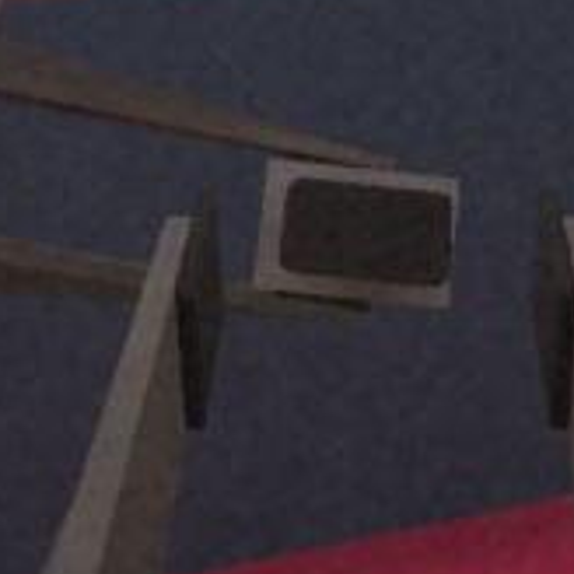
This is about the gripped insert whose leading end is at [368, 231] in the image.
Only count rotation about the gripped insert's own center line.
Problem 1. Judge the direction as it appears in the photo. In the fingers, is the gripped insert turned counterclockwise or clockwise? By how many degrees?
Counterclockwise, 5°

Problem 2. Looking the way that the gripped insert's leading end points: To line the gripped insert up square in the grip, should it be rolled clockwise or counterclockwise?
Counterclockwise

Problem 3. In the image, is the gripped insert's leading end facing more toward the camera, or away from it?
Toward

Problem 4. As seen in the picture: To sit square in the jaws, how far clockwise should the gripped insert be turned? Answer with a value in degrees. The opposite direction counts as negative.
5
